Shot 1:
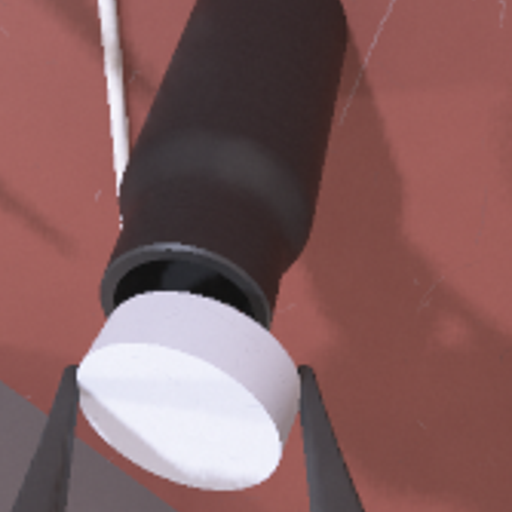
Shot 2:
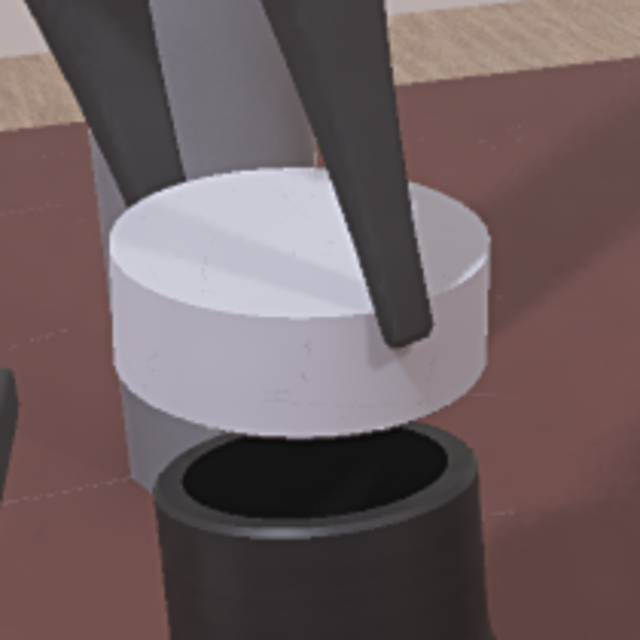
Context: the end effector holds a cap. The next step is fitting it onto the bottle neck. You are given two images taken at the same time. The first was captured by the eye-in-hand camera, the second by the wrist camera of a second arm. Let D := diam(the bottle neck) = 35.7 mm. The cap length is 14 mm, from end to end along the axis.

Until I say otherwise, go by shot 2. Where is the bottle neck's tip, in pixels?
(315, 468)
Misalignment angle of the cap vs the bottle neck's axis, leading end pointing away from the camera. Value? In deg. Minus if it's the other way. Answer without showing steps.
8
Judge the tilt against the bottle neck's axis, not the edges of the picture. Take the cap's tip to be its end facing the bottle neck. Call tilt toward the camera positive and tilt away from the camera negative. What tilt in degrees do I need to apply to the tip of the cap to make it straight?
+8°
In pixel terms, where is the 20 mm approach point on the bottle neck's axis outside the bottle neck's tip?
(299, 293)
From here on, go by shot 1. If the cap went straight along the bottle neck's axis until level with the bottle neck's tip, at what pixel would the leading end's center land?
(212, 328)
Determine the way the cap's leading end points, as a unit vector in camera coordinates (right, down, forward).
[0.36, -0.72, 0.60]
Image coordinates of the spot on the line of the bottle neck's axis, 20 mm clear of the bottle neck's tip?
(160, 388)
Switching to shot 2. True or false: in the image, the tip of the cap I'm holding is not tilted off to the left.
False
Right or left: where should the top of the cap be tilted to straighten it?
left
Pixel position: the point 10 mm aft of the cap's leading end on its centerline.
(300, 270)
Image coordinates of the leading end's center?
(301, 352)
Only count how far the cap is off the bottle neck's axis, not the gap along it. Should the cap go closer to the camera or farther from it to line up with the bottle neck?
Closer
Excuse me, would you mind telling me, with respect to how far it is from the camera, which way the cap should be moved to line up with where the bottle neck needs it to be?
Nearer the camera
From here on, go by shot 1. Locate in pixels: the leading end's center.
(201, 369)
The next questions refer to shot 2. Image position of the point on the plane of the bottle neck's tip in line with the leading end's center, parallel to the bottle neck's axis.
(309, 447)
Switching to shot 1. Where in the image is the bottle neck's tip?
(183, 313)
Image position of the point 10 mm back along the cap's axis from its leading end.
(182, 407)
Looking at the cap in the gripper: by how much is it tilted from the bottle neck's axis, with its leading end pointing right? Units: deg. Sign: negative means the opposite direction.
9
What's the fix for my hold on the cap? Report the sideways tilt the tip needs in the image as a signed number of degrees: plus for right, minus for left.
-9°
